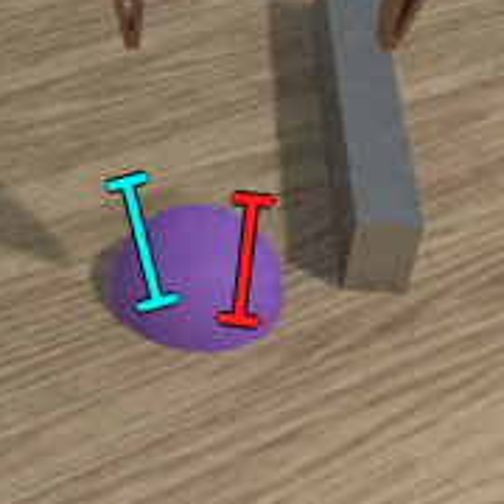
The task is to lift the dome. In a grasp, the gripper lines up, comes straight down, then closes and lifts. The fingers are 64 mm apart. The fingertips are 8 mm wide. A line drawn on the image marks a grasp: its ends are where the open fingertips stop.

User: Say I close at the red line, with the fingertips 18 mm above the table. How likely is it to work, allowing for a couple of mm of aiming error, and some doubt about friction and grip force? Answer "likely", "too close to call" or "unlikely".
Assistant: unlikely
